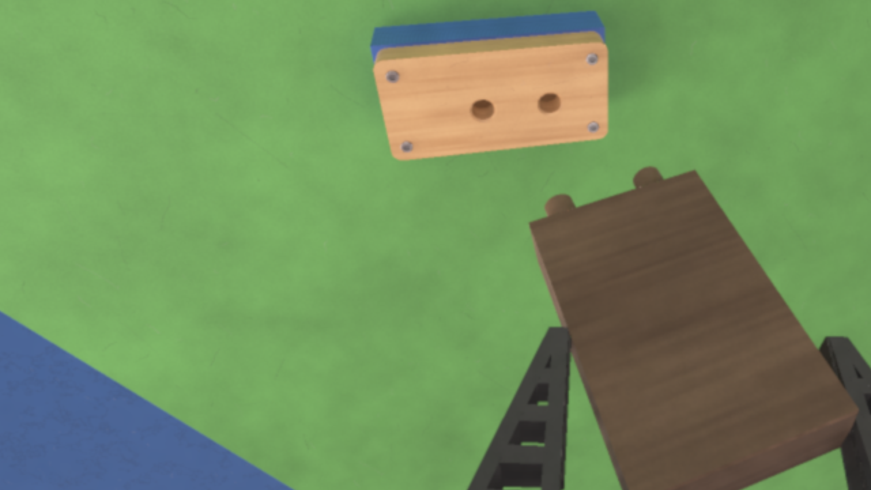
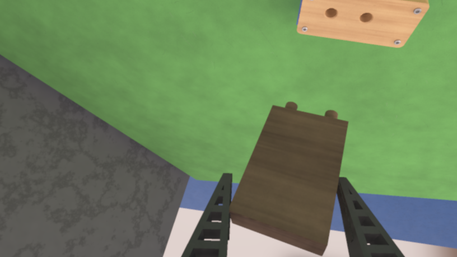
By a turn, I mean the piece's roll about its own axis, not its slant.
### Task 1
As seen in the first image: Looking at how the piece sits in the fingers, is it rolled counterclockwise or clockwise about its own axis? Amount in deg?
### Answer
Counterclockwise, 8 degrees

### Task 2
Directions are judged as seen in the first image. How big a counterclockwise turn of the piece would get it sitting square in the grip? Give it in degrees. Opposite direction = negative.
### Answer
-8
